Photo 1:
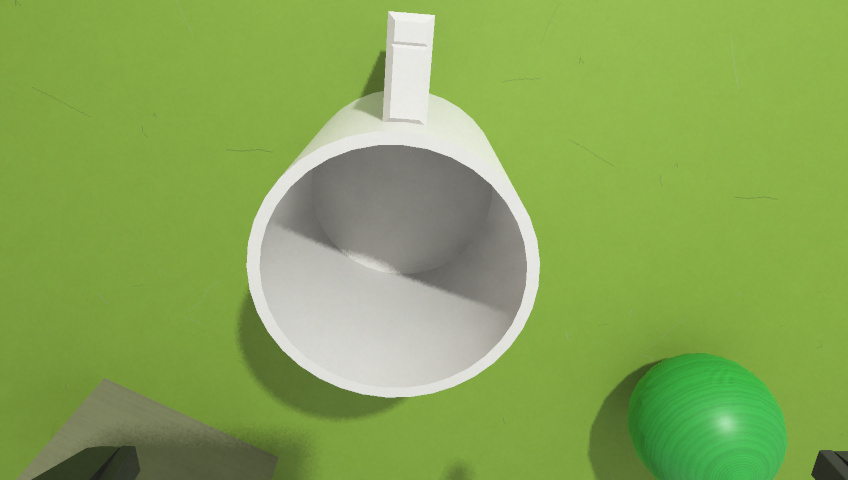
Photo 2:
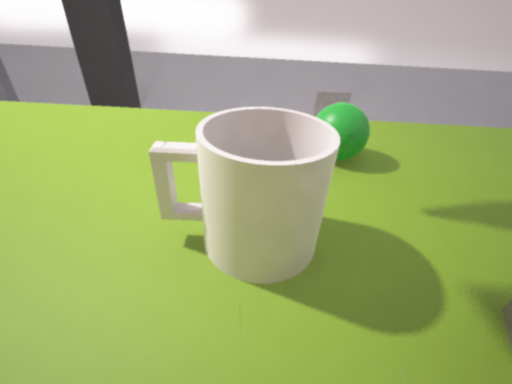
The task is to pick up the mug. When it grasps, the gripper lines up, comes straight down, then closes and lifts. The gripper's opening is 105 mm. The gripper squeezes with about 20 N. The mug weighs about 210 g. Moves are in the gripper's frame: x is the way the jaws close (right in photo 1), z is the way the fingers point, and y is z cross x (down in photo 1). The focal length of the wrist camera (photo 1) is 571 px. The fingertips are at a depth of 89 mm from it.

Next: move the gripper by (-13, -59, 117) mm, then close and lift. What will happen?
It's held firmly, and lifts cleanly.

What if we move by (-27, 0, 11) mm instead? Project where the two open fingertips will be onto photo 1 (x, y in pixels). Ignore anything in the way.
(10, 410) and (620, 414)

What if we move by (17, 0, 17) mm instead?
(273, 391) and (845, 395)
